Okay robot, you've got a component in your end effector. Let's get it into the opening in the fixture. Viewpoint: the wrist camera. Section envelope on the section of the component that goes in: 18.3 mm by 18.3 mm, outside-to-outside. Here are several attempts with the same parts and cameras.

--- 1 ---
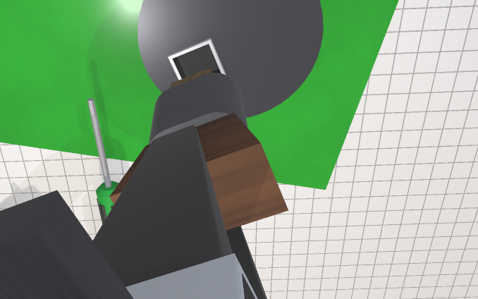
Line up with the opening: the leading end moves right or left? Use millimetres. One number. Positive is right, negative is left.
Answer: 0.0
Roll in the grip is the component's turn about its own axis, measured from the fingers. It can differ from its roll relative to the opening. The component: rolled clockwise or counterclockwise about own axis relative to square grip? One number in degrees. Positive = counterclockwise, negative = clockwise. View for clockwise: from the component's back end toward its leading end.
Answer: 0
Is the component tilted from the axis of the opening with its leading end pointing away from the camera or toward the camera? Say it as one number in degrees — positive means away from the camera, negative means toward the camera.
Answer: 0
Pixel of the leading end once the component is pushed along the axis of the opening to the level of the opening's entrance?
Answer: (198, 68)
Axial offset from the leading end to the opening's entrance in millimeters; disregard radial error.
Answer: 28.4 mm

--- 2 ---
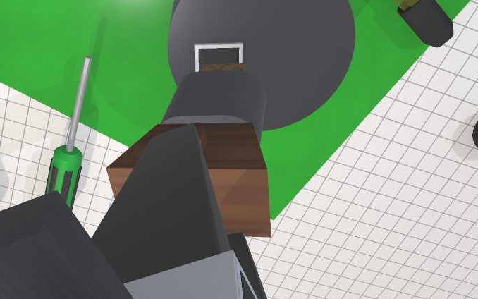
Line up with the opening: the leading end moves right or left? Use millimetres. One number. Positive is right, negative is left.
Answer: -2.3
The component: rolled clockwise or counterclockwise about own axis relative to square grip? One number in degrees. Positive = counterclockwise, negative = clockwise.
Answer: -16
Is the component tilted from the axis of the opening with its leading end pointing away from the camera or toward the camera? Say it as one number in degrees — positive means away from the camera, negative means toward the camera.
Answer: -2
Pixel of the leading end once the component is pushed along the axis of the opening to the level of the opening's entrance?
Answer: (223, 61)
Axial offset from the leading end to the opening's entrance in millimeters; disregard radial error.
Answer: 24.5 mm

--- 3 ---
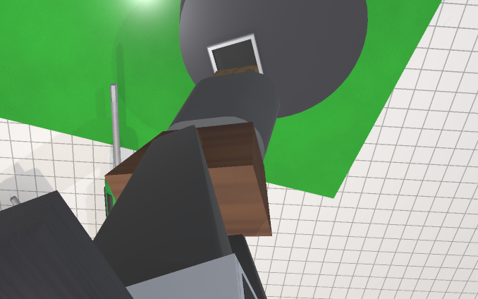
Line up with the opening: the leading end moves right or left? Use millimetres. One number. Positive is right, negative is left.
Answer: -0.2
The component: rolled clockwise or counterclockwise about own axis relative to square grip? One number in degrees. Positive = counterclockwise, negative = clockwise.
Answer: -6
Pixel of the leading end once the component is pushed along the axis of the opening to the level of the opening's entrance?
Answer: (236, 62)
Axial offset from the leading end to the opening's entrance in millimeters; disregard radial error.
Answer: 28.3 mm

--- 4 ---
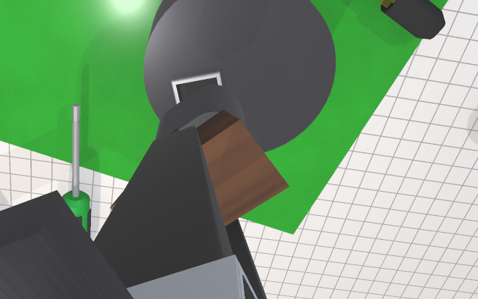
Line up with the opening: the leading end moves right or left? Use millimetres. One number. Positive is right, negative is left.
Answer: -0.1
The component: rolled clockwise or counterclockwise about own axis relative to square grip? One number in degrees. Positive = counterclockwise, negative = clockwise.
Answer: 13
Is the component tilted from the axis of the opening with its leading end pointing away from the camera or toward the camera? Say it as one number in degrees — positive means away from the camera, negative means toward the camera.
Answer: 8
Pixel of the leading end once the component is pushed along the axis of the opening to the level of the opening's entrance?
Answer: (200, 100)
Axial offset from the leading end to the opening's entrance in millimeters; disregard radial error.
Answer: 12.1 mm

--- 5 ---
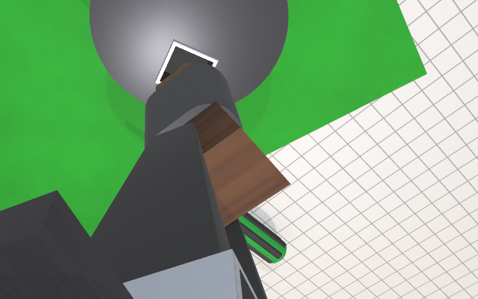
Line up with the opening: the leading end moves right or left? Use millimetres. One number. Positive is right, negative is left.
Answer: 0.1
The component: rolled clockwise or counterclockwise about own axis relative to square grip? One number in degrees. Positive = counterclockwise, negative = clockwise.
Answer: 16
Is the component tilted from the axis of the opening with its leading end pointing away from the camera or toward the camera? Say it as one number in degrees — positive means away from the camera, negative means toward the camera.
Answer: 0
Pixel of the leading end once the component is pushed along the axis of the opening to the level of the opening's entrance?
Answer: (186, 72)
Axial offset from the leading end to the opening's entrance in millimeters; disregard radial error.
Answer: 16.5 mm

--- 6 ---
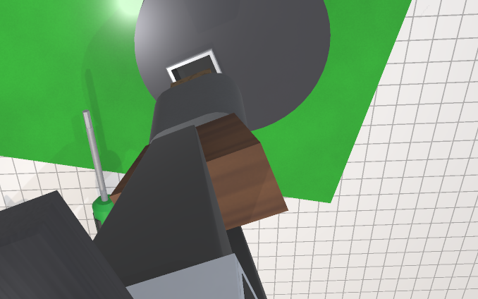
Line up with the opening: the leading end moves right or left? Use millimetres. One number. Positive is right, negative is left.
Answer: 0.0
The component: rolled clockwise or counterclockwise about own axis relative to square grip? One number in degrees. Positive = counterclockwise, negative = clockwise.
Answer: 0
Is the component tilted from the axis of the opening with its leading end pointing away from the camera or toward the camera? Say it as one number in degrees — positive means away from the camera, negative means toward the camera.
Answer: 0
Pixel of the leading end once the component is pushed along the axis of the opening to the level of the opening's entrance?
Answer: (198, 80)
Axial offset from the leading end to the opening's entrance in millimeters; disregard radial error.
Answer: 14.0 mm

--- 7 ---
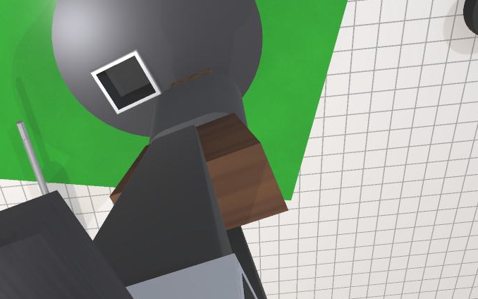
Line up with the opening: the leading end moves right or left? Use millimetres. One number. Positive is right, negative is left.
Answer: -31.7
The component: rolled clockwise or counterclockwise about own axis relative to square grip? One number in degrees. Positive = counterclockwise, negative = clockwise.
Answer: 0
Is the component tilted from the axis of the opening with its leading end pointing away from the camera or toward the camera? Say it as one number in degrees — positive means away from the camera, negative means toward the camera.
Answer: 0
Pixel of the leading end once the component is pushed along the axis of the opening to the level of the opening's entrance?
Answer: (198, 92)
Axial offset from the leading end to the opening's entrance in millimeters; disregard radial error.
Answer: 0.7 mm

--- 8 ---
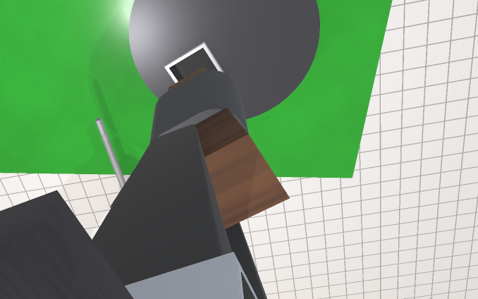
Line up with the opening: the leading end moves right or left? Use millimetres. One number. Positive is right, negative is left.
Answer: -0.3
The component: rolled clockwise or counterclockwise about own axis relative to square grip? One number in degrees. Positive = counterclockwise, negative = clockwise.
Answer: 9
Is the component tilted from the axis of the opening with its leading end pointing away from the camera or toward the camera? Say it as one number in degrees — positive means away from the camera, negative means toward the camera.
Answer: 0
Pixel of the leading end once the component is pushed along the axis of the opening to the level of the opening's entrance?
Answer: (197, 73)
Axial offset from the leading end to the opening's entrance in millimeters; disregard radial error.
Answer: 21.7 mm
